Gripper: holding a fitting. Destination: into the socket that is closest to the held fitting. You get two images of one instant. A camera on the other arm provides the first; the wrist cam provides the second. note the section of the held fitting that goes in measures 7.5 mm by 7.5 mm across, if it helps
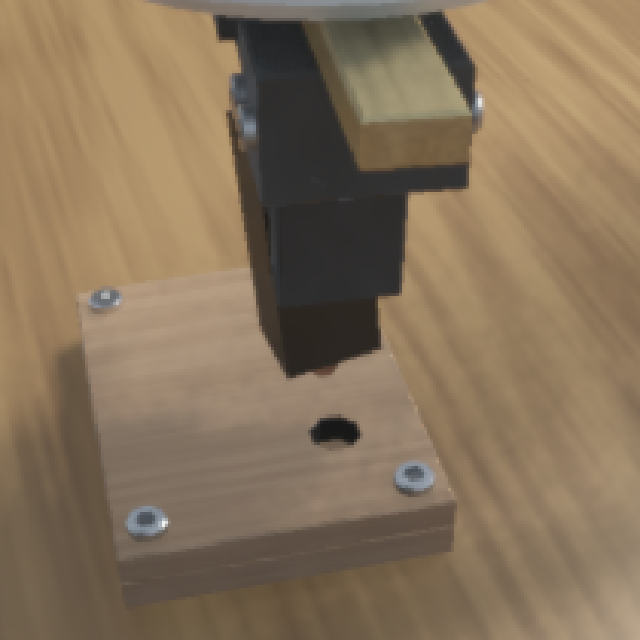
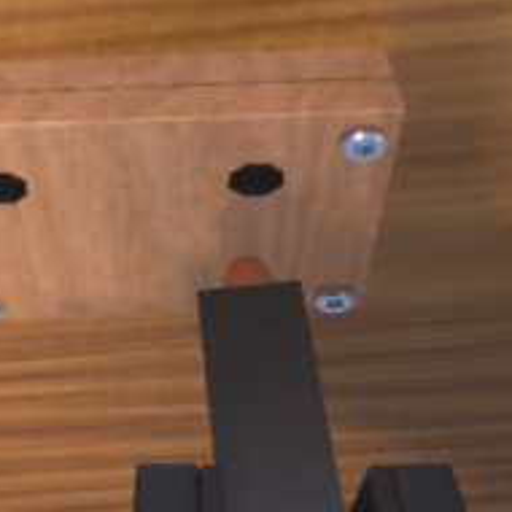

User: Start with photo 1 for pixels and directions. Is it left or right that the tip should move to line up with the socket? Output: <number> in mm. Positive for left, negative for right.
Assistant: -2

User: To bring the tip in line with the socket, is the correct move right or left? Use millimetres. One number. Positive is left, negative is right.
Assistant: -2

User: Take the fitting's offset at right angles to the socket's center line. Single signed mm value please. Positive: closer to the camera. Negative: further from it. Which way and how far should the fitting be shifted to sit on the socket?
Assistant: 3

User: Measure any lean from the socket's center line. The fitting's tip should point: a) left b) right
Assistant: a

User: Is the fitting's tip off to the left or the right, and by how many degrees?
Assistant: The right, 5°

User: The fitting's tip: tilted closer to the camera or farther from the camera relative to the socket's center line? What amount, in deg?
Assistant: 2 deg farther
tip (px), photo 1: [323, 368]
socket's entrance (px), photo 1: [334, 432]
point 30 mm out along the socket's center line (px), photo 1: [335, 283]
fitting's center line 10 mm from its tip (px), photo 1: [317, 319]
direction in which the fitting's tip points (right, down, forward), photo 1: [0.08, 0.64, 0.76]
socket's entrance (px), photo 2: [256, 180]
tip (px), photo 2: [246, 262]
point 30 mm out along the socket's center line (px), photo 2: [293, 412]
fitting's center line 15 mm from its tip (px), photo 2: [264, 388]
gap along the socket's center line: 11 mm
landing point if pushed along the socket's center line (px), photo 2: [235, 185]
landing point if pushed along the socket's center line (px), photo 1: [324, 421]
